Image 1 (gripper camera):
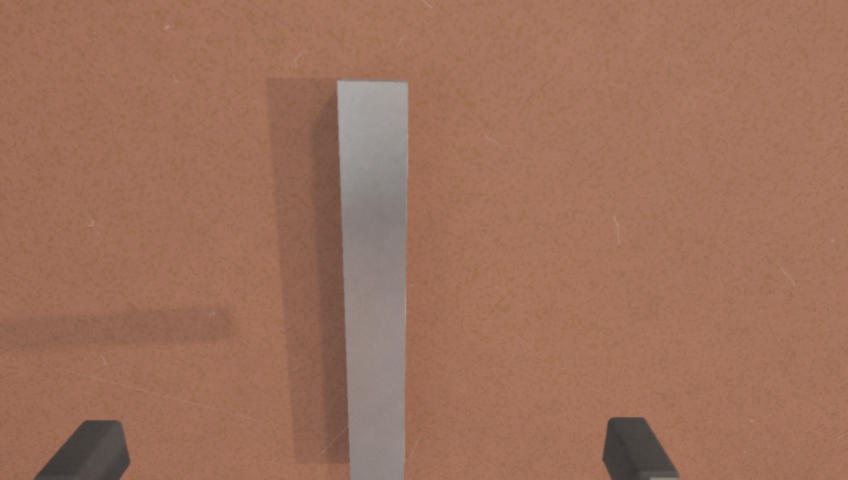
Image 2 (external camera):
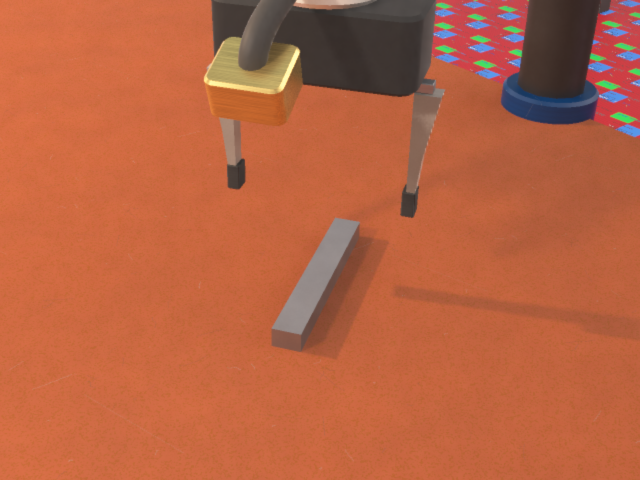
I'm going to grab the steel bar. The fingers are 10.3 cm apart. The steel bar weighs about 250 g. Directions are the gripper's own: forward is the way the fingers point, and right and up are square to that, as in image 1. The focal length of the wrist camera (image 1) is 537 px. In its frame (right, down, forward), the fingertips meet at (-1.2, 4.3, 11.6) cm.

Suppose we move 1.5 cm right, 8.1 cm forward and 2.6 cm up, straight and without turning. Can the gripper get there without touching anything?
No
